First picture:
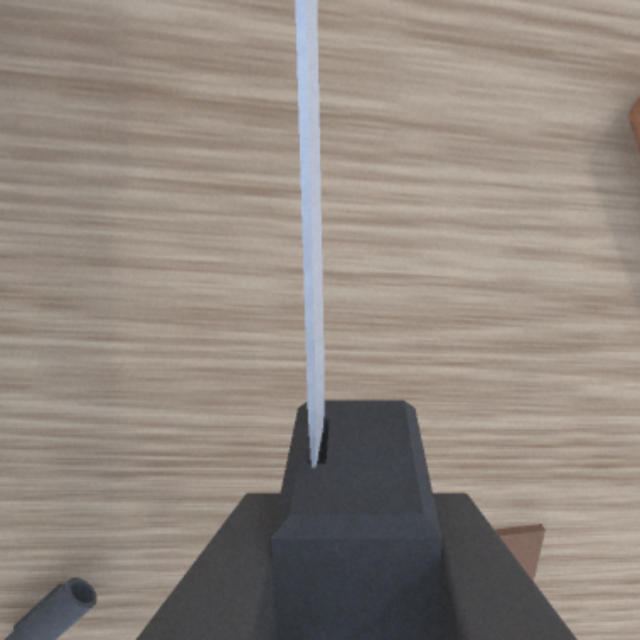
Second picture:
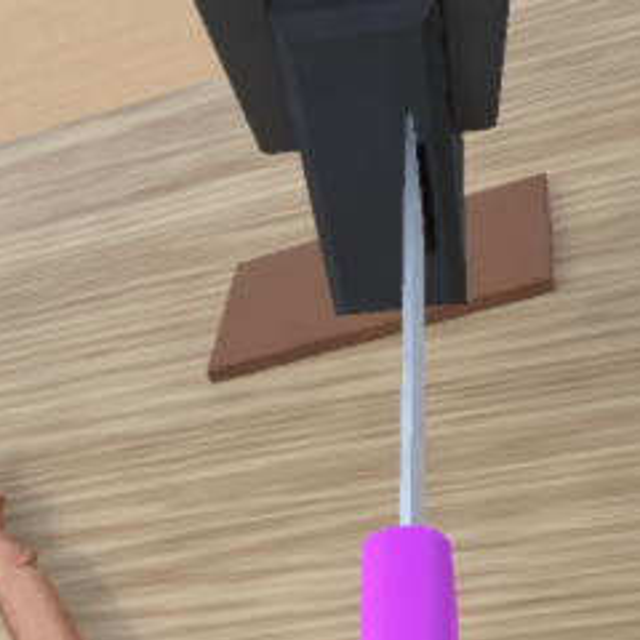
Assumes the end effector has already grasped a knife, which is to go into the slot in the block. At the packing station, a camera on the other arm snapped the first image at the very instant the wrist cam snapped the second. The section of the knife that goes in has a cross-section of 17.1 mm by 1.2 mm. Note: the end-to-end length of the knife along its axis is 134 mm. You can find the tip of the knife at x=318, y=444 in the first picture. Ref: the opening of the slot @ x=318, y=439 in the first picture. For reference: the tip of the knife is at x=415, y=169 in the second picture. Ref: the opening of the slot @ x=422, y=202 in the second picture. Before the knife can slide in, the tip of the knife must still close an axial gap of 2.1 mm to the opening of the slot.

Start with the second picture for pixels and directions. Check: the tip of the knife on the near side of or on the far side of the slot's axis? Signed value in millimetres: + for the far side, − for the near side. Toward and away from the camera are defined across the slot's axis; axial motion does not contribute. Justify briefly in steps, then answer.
The second picture: tip at x=415, y=169, slot at x=422, y=202
The first picture: tip at x=318, y=444, slot at x=318, y=439
Let g be the gap along the axis, d the offset away from the second picture's camera, and s the offset to the right in the second picture
s ≈ -1.1 mm
In the second picture it looks -4.3 mm out along the axis: 0.6 g + 0.8 d = -4.3
In the first picture it looks -0.7 mm out along the axis: 0.92 g + 0.38 d + 0.07 s = -0.7
Solving: g = 2.2 mm, d = -7.1 mm
=> -7.1
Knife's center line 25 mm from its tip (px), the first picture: x=313, y=276
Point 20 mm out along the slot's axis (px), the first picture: x=315, y=316
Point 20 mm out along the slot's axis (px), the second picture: x=422, y=295
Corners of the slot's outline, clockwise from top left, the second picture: x=404, y=145, x=425, y=142, x=438, y=254, x=419, y=256
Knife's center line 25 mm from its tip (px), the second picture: x=414, y=290
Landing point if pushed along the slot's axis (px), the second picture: x=415, y=159
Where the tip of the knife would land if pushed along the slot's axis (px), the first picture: x=318, y=457
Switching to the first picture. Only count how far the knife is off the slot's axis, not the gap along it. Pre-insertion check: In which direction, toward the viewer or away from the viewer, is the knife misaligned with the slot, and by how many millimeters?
Toward the viewer, 7.0 mm
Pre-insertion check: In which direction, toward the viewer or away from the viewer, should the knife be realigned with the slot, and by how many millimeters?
Away from the viewer, 7.0 mm
